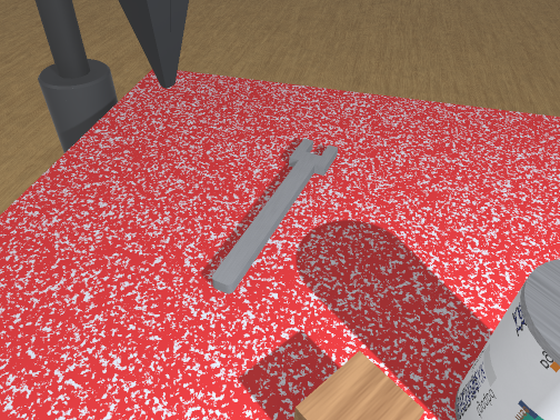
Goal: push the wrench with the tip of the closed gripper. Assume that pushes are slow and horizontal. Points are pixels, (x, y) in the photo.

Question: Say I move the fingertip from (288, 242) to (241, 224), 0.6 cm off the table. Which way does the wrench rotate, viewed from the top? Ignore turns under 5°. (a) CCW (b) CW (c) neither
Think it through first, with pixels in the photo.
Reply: In the photo, it goes mostly left.
The center of mass is at (284, 198).
The push's line passes below the center of mass.
Pushing left, below the center of mass, turns it clockwise.
Answer: b
